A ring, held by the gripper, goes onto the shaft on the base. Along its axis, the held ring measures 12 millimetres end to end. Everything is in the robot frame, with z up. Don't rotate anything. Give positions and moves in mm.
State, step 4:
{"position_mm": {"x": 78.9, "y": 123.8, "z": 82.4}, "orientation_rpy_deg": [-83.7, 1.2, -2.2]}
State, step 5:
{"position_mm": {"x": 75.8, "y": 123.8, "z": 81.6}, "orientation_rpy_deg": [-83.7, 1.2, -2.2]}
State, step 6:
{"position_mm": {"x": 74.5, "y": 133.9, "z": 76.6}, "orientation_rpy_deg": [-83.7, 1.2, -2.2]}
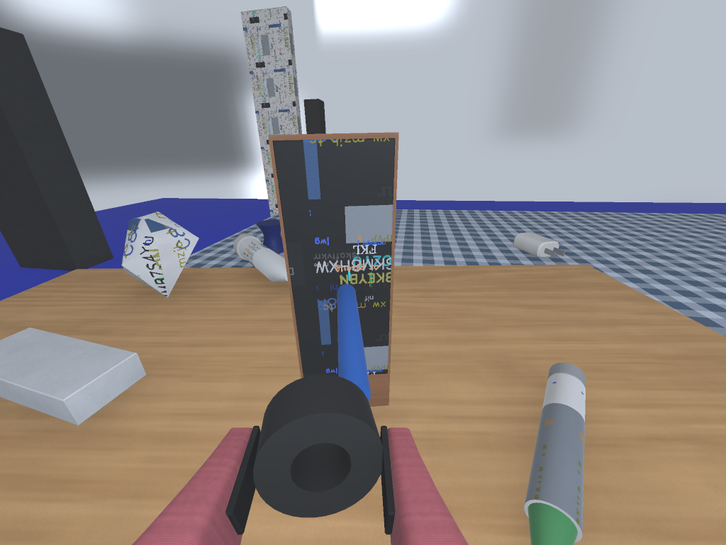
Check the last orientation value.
[-83.7, 1.2, -2.2]
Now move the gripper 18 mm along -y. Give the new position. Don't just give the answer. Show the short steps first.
Now at {"x": 74.5, "y": 133.9, "z": 76.6}
Move by {"x": 0.0, "y": -18.0, "z": 0.0}
x: 74.5 + 0.0 = 74.5
y: 133.9 - 18.0 = 115.9
z: 76.6 + 0.0 = 76.6
Answer: {"x": 74.5, "y": 115.9, "z": 76.6}
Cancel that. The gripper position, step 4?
{"x": 78.9, "y": 123.8, "z": 82.4}
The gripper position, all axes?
{"x": 74.5, "y": 133.9, "z": 76.6}
